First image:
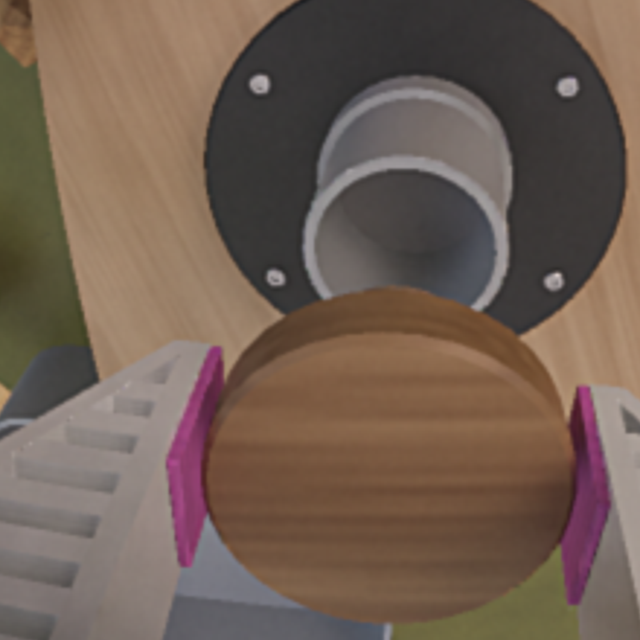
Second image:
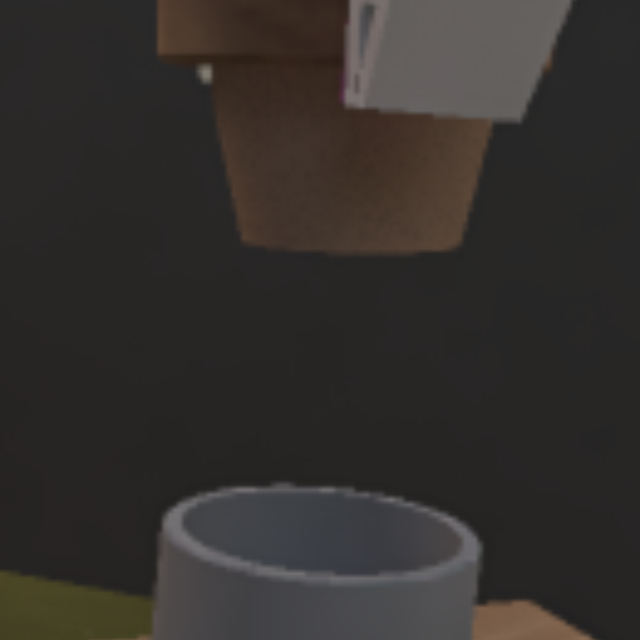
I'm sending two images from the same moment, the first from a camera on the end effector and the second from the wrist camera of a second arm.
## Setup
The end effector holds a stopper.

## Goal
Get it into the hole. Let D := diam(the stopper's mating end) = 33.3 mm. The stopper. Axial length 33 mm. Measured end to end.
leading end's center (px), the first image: (393, 362)
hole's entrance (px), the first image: (405, 252)
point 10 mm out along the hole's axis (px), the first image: (401, 279)
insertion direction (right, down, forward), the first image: [-0.04, -0.51, 0.86]
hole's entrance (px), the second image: (323, 529)
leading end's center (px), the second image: (351, 241)
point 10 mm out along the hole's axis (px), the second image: (331, 447)
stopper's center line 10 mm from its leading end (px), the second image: (353, 158)
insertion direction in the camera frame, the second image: [-0.10, 0.99, 0.05]
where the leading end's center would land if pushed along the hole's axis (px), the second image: (323, 528)
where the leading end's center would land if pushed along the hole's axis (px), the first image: (406, 253)
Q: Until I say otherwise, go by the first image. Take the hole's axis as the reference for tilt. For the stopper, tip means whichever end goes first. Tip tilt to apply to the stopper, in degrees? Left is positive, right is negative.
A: -2°
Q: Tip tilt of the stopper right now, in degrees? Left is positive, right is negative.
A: +2°
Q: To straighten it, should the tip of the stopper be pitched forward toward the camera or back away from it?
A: The tip should be pitched forward toward the camera.
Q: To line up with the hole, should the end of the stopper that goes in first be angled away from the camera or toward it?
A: toward
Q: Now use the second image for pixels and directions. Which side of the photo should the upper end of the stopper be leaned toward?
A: The right.
